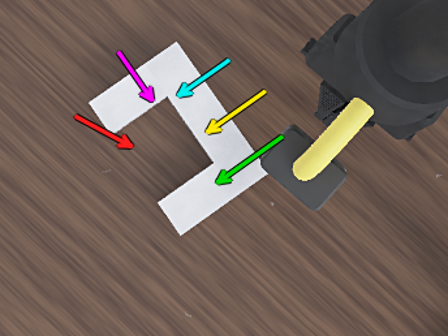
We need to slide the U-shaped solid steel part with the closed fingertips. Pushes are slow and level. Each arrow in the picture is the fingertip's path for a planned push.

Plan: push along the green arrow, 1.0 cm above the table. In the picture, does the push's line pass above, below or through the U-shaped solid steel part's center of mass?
Below it

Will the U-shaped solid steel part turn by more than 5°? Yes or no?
Yes
